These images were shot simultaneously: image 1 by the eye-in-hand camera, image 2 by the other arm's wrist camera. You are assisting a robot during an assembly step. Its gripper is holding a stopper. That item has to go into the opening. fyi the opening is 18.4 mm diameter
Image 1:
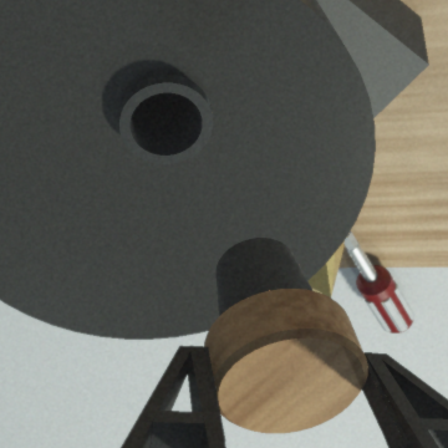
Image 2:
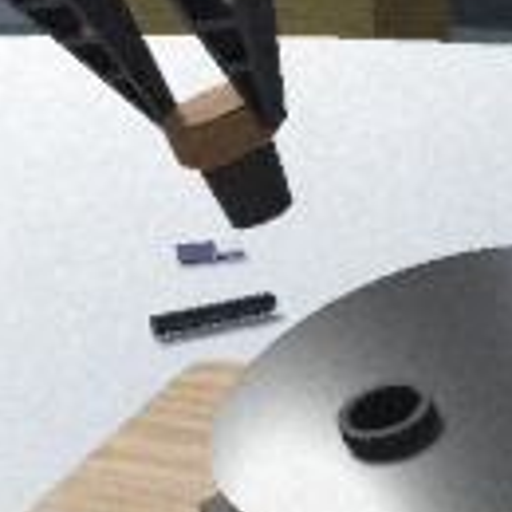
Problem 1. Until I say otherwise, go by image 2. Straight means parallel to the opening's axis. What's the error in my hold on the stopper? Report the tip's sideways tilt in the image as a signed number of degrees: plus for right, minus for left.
2.0°
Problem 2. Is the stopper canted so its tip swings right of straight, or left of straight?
Right
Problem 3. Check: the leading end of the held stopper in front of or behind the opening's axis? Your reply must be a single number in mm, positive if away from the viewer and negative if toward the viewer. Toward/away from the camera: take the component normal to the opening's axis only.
10.4
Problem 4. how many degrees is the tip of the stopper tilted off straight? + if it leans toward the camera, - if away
+2.0°
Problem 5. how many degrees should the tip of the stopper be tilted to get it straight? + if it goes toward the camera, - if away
-2.0°
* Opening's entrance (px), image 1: [166, 125]
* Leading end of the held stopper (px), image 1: [255, 268]
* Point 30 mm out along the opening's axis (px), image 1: [172, 194]
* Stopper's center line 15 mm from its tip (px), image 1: [272, 326]
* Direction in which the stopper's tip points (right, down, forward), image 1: [-0.08, -0.58, 0.81]
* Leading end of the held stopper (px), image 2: [262, 212]
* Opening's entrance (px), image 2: [383, 407]
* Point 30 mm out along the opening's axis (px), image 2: [345, 301]
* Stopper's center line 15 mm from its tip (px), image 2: [236, 154]
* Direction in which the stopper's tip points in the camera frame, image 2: [0.43, 0.77, 0.47]
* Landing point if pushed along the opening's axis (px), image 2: [336, 401]
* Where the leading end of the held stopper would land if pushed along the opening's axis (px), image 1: [223, 127]
